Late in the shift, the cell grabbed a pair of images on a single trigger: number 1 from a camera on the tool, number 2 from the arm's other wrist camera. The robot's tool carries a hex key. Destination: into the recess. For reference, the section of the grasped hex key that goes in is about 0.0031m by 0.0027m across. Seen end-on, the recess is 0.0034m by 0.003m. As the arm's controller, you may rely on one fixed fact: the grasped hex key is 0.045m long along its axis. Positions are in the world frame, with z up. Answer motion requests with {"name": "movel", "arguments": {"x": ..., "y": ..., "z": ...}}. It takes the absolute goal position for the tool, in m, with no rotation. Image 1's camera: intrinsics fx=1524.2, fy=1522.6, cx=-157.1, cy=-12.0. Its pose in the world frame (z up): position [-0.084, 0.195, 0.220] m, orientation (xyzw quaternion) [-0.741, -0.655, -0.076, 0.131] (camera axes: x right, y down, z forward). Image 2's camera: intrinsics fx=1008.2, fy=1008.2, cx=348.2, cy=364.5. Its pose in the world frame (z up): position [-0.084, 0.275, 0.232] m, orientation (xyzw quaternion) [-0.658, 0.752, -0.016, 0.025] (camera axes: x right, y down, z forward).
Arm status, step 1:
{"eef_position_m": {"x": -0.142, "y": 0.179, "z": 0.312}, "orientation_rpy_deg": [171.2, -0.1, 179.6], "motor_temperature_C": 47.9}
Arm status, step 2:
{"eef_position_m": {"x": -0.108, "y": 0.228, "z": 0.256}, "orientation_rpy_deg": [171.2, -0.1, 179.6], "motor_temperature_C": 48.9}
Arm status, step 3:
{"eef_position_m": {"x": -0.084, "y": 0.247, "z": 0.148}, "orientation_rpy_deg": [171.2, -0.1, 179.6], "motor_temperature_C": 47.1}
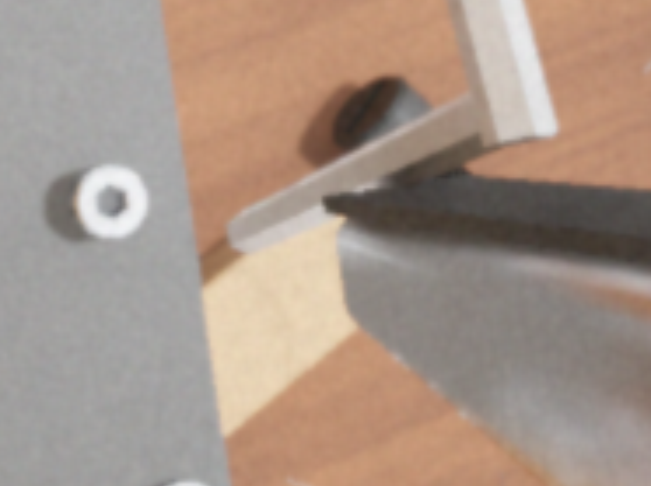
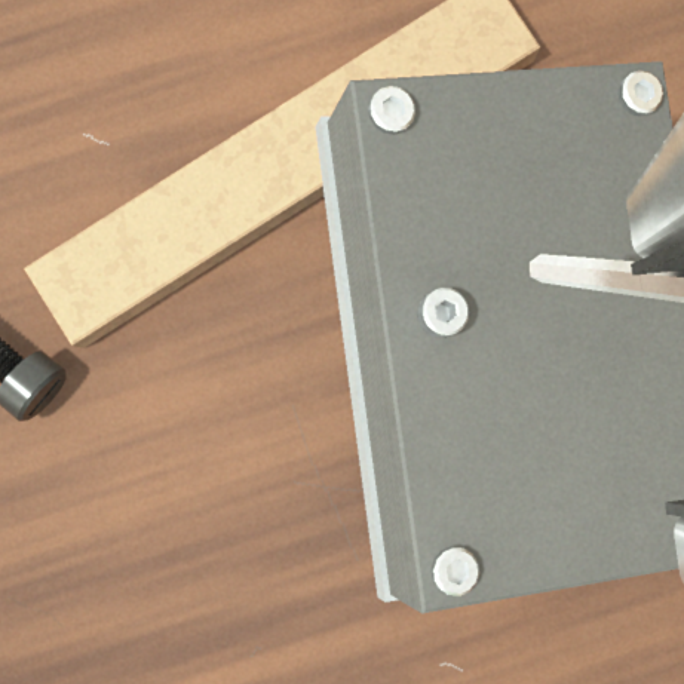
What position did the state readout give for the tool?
{"x": -0.084, "y": 0.247, "z": 0.148}
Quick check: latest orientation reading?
[171.2, -0.1, 179.6]
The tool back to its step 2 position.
{"name": "movel", "arguments": {"x": -0.108, "y": 0.228, "z": 0.256}}
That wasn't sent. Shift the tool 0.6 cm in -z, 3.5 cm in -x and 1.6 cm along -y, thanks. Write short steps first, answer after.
Now at {"x": -0.084, "y": 0.247, "z": 0.148}
Move by {"x": -0.035, "y": -0.016, "z": -0.006}
x: -0.084 - 0.035 = -0.119
y: 0.247 - 0.016 = 0.231
z: 0.148 - 0.006 = 0.142
Answer: {"name": "movel", "arguments": {"x": -0.119, "y": 0.231, "z": 0.142}}
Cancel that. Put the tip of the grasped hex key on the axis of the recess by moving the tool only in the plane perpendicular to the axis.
{"name": "movel", "arguments": {"x": -0.084, "y": 0.247, "z": 0.148}}
